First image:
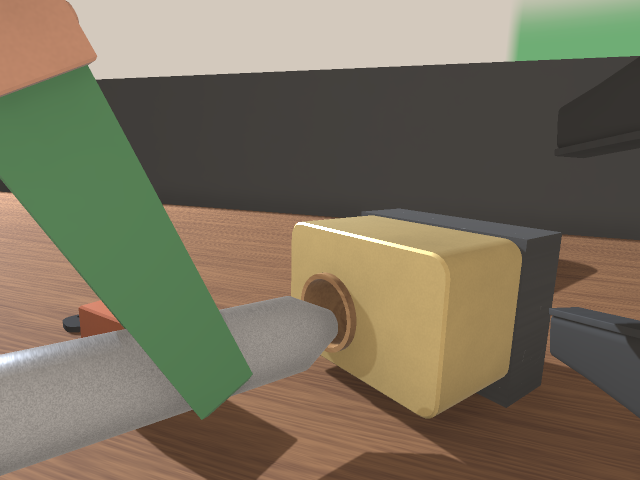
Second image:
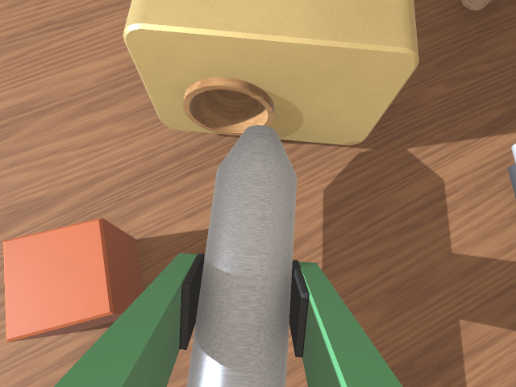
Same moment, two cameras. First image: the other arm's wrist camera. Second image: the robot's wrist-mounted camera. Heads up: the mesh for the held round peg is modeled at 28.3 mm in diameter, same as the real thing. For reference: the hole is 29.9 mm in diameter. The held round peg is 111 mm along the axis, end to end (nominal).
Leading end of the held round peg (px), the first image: [328, 323]
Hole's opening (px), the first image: [323, 313]
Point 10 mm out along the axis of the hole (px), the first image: [305, 318]
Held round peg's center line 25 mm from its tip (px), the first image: [274, 338]
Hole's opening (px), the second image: [228, 113]
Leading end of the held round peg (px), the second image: [260, 133]
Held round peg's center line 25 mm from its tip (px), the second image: [254, 197]
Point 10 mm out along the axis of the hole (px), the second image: [225, 137]
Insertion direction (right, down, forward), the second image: [0.08, -0.94, 0.32]
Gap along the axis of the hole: 8 mm
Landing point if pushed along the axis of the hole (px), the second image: [262, 114]
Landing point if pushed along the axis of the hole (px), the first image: [343, 319]

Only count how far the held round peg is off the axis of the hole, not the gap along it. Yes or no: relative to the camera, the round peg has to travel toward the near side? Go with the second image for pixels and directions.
No

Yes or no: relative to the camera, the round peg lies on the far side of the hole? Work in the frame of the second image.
No

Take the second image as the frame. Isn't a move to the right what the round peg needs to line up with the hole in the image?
No

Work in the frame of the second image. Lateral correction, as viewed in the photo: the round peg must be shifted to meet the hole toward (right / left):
Left

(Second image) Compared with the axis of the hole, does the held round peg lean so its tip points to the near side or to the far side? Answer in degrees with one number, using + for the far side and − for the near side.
0
